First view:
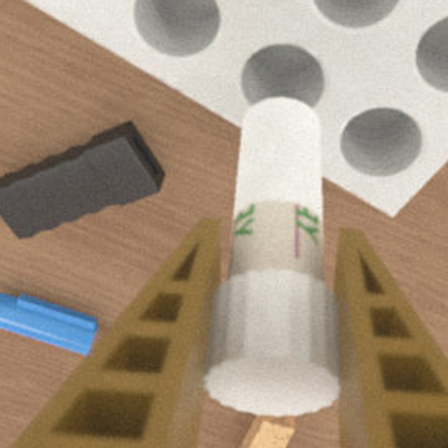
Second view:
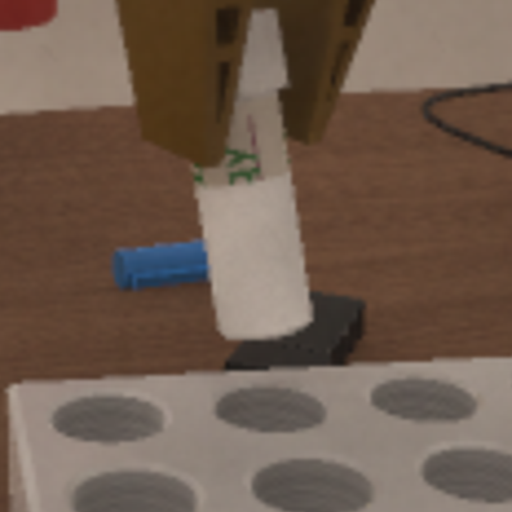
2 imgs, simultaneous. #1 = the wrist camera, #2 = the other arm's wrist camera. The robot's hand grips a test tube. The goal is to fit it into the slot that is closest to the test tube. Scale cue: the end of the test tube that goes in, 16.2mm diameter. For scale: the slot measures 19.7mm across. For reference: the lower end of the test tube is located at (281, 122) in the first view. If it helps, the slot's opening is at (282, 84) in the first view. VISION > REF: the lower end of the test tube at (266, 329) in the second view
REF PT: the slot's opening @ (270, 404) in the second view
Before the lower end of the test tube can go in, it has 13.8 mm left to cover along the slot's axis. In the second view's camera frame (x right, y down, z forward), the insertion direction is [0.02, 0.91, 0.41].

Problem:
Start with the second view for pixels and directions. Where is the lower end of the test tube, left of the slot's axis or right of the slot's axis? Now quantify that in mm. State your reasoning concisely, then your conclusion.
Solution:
Tip at (266, 329), slot at (270, 404)
Gap along the axis ≈ 13.8 mm
Pushed straight in, it lands at (262, 401)
Its miss has a component of 8.4 px left
Scale that way ≈ 5.7 px/mm
Offset = 8.4 / 5.7 = 1.5 mm
Answer: 1.5 mm left
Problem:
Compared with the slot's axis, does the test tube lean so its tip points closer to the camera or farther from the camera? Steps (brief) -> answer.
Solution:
If it were straight, the test tube would be seen about 68° from end-on
It's seen about 77° from end-on
Its back end leans 77 - 68 = 9° farther from the camera, so its tip points closer to the camera
Answer: Closer
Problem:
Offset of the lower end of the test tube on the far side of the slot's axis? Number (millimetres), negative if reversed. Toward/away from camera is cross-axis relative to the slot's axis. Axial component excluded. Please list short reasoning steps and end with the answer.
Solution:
The second view: tip at (266, 329), slot at (270, 404)
The first view: tip at (281, 122), slot at (282, 84)
Let g be the gap along the axis, d the offset away from the second view's camera, and s the offset to the right in the second view
s ≈ -1.5 mm
In the second view it looks 12.9 mm out along the axis: 0.9 g + 0.43 d = 12.9
In the first view it looks 0.3 mm across the axis (right is positive): -0.71 d - 0.7 s = 0.3
Solving: g = 13.8 mm, d = 1.1 mm
Answer: 1.1
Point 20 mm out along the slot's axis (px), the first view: (279, 131)
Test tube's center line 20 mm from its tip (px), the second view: (248, 214)
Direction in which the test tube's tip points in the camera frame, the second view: [0.18, 0.96, 0.23]
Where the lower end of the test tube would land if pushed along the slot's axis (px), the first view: (283, 91)
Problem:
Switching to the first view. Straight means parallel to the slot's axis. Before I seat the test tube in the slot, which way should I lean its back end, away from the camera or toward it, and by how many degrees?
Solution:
Toward the camera, by 14 degrees.
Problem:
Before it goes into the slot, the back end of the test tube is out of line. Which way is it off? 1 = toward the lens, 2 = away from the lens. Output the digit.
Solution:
2
